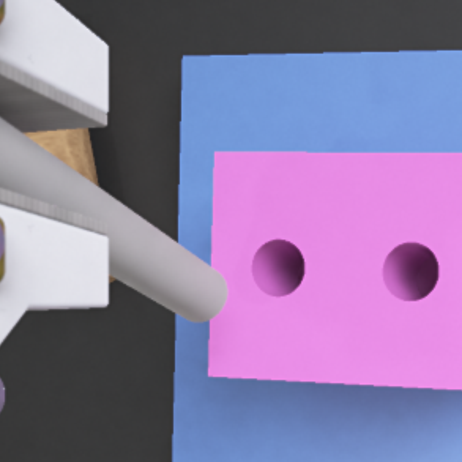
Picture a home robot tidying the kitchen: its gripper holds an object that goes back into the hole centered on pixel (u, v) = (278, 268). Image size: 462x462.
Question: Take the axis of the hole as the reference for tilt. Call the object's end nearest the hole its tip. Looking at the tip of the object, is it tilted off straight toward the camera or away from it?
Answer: Toward
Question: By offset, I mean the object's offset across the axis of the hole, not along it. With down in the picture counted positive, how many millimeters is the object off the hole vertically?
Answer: 6.6 mm
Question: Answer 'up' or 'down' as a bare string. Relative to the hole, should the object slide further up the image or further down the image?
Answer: up
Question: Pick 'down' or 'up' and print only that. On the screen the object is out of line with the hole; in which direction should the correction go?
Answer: up
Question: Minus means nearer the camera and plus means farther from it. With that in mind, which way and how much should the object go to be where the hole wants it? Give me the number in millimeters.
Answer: -6.0 mm
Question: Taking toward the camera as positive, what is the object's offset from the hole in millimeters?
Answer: -6.0 mm
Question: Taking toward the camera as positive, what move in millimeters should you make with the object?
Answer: 6.0 mm
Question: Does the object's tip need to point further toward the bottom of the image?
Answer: No
